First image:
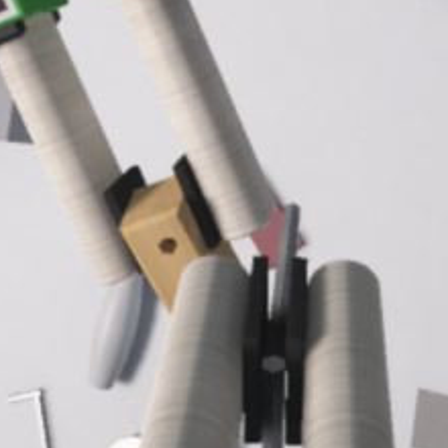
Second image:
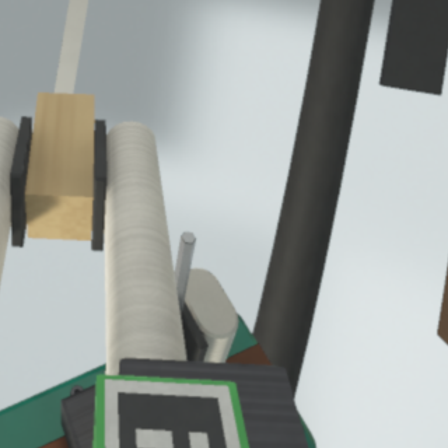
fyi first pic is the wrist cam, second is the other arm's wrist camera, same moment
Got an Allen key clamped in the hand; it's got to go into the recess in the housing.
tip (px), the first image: (292, 210)
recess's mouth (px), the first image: (169, 246)
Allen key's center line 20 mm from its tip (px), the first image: (285, 270)
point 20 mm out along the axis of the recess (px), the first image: (149, 311)
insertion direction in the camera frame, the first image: [0.05, -0.37, 0.93]
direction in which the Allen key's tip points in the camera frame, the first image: [0.06, -0.33, 0.94]
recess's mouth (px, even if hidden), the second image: (66, 213)
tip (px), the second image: (188, 237)
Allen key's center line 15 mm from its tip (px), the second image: (181, 276)
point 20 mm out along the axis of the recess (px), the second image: (66, 263)
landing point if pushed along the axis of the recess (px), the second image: (191, 223)
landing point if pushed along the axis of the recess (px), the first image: (293, 195)
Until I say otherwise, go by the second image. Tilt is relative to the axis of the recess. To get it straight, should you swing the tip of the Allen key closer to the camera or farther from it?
closer
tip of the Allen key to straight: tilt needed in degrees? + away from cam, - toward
-3°
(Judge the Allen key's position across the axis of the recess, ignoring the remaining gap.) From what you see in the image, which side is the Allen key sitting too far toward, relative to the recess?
The right
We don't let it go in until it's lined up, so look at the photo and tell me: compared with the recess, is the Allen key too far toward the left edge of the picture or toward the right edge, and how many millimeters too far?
Toward the right edge, 27.1 mm
